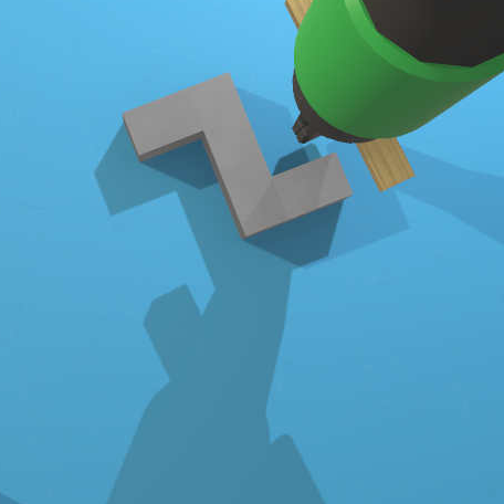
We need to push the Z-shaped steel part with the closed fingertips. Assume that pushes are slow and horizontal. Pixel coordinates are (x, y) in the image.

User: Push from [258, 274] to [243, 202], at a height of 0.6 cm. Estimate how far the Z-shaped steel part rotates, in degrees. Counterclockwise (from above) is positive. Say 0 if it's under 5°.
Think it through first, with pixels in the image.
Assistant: In the image, it goes mostly up.
The center of mass is at [235, 157].
The push's line passes through the center of mass.
Pushing up, through the center of mass, slides it with almost no turn.
Answer: 0
